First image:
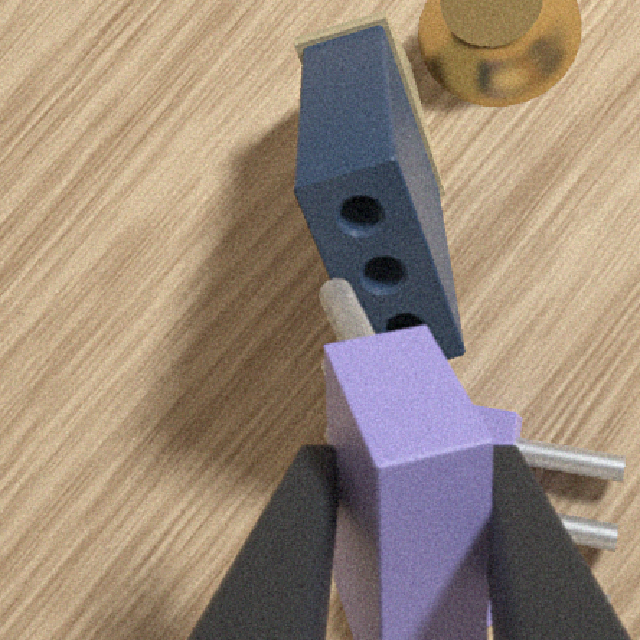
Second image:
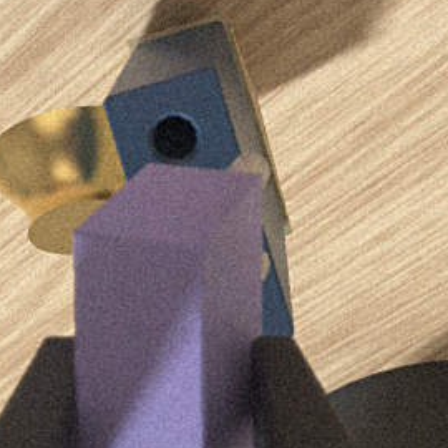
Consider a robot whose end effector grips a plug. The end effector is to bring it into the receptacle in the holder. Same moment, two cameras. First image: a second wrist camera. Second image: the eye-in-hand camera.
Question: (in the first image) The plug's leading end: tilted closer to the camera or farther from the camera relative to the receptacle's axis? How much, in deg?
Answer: 4° farther

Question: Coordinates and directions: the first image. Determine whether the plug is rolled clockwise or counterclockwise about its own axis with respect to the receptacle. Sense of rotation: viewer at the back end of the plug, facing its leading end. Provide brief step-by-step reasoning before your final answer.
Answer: Across its leading end, its midline runs from [323, 366] to [351, 361]
Matched to the receptacle, that would run from [323, 370] to [351, 357]
So it's rolled about 17° clockwise
So: clockwise

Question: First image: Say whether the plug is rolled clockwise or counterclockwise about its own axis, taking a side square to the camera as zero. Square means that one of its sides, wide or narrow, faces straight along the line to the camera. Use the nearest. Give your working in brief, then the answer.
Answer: Across its leading end, its midline runs from [323, 366] to [351, 361]
Square to the camera, that would run from [323, 370] to [351, 357]
So it's rolled about 18° clockwise
So: clockwise

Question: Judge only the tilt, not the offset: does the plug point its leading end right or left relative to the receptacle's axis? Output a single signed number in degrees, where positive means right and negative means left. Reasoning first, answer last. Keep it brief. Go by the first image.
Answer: Leading end at [337, 364]
30 mm back along its center line: [400, 506]
If it were straight, that would be at [338, 528]
The difference has a component of 62.7 px right
At about 8.29 px/mm, that's 62.7 / 8.29 = 7.6 mm
Its back end leans asin(7.6 / 30) = 15° that way, so its leading end points left
So: -15

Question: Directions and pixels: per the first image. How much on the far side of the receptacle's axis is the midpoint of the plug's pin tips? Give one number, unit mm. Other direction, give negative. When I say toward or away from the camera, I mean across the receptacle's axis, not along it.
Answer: 0.3

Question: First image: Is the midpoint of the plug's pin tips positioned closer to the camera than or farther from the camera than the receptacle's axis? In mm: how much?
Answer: 0.3 mm farther
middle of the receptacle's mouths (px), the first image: [383, 275]
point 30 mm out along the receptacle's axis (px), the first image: [391, 403]
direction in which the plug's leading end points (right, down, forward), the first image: [-0.31, -0.35, 0.88]
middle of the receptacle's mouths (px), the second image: [198, 218]
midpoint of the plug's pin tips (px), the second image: [251, 262]
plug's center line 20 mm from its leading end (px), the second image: [206, 327]
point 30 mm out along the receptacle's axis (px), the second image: [189, 288]
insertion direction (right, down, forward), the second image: [0.06, -0.05, 1.00]
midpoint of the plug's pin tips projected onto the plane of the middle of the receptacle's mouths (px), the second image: [250, 216]
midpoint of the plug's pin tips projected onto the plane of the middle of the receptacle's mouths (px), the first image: [337, 279]

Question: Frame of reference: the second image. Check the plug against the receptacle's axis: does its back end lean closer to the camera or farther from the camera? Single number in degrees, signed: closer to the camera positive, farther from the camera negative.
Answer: -5

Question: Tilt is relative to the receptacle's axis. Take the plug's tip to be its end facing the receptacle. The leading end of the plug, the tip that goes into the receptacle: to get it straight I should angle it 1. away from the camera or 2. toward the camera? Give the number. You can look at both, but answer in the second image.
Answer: 1

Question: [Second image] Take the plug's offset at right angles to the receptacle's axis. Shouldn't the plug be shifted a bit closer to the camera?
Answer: No

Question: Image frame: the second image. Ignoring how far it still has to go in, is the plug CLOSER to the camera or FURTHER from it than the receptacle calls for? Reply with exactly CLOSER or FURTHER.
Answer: CLOSER
